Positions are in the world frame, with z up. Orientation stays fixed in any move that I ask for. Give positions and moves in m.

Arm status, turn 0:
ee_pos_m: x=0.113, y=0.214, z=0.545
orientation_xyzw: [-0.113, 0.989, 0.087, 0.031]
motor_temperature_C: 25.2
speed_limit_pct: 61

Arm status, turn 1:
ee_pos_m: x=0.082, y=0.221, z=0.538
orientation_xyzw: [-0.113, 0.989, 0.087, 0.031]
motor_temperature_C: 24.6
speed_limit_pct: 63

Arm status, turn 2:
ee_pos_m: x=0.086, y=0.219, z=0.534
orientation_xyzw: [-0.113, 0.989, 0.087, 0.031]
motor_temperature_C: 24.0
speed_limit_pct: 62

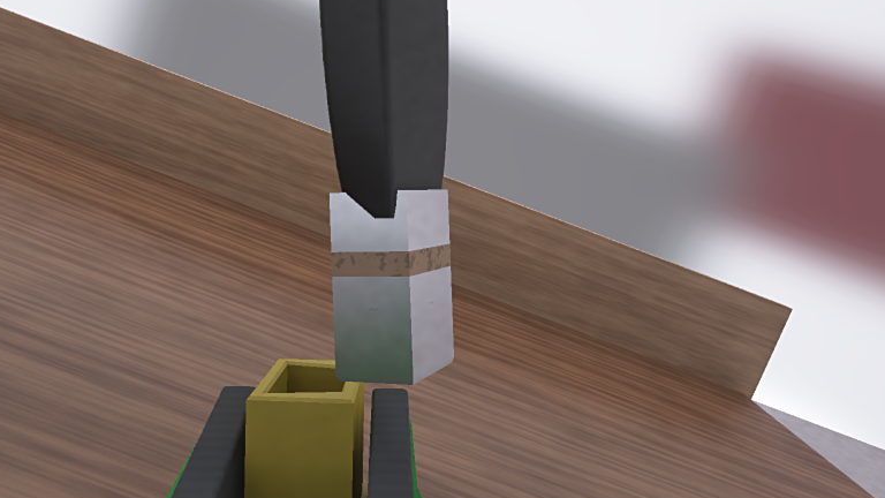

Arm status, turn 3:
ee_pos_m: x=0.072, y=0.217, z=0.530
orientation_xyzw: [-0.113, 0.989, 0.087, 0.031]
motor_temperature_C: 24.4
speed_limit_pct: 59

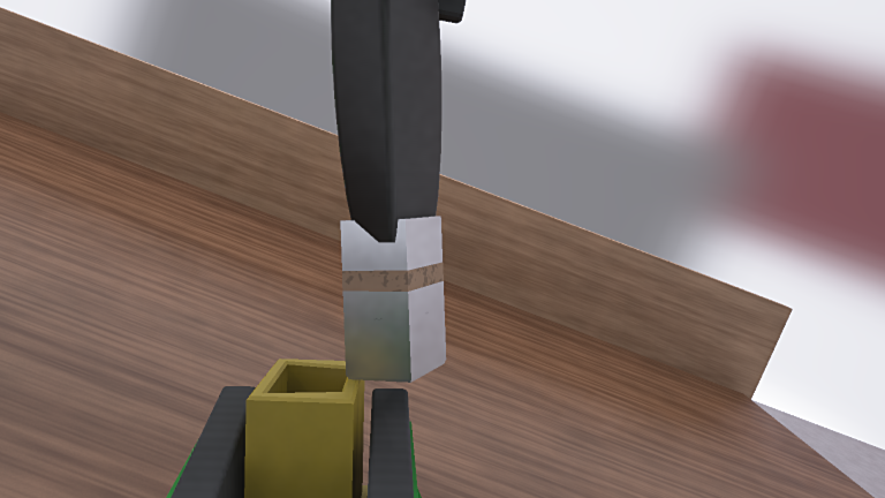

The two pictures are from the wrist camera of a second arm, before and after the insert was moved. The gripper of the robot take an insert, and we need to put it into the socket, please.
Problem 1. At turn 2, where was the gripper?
x=0.086, y=0.219, z=0.534
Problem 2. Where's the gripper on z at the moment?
0.530
